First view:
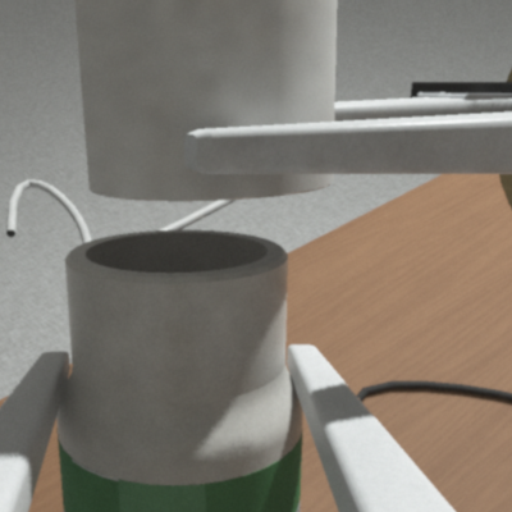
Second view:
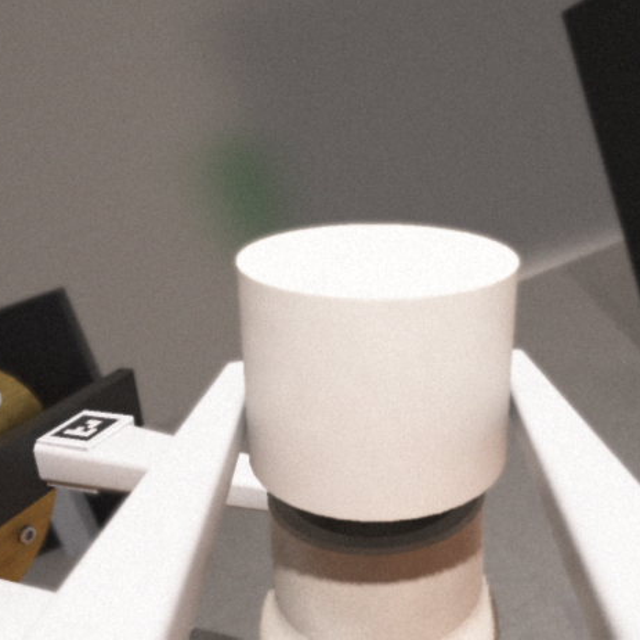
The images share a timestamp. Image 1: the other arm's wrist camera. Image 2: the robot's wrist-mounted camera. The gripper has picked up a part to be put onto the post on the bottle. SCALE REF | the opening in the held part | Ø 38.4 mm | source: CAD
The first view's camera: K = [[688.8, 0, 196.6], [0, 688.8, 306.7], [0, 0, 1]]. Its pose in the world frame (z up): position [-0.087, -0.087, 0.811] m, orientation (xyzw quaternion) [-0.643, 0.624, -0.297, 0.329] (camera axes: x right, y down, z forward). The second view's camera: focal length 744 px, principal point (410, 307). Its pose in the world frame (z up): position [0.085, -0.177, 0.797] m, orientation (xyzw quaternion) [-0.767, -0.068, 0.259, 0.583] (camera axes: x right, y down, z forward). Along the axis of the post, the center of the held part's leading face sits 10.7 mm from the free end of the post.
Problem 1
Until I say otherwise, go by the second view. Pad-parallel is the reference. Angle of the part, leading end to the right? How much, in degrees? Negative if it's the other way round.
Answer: -2

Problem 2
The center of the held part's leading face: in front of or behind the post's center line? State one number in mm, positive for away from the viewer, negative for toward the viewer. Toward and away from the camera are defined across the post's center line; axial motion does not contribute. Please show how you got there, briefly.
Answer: The second view: leading end at (378, 447), post at (376, 481)
The first view: leading end at (210, 184), post at (176, 250)
Let g be the gap along the axis, d the offset away from the second view's camera, and s the offset to the right in the second view
s ≈ 0.4 mm
In the second view it looks 5.4 mm out along the axis: 0.84 g + 0.54 d = 5.4
In the first view it looks 6.0 mm across the axis (right is positive): -0.93 d - 0.38 s = 6.0
Solving: g = 10.7 mm, d = -6.6 mm
So: -6.6

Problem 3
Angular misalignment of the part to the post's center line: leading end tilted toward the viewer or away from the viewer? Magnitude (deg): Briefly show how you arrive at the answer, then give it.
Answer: Leading end at (378, 447)
30 mm back along its center line: (378, 267)
If it were straight, that would be at (374, 268)
The difference has a component of 0.9 px away from the viewer
At about 1.94 px/mm, that's 0.9 / 1.94 = 0.5 mm
Its rear end leans asin(0.5 / 30) = 1° that way, so its leading end points toward the viewer
So: Toward, 1 degree

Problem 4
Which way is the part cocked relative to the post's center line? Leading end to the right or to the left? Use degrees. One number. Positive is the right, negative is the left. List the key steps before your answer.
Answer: Leading end at (378, 447)
30 mm back along its center line: (378, 267)
If it were straight, that would be at (374, 268)
The difference has a component of 4.3 px to the right
At about 6.76 px/mm, that's 4.3 / 6.76 = 0.6 mm
Its rear end leans asin(0.6 / 30) = 1° that way, so its leading end points to the left
So: -1
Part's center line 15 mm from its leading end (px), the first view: (208, 92)
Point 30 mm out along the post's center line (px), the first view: (172, 64)
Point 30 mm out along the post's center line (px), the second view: (372, 320)
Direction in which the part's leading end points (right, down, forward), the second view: [-0.01, 0.95, 0.32]
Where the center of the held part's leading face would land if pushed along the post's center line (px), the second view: (379, 503)
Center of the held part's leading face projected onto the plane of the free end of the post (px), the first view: (210, 245)

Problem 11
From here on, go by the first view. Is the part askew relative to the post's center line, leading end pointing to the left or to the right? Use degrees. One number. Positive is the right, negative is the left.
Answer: 1
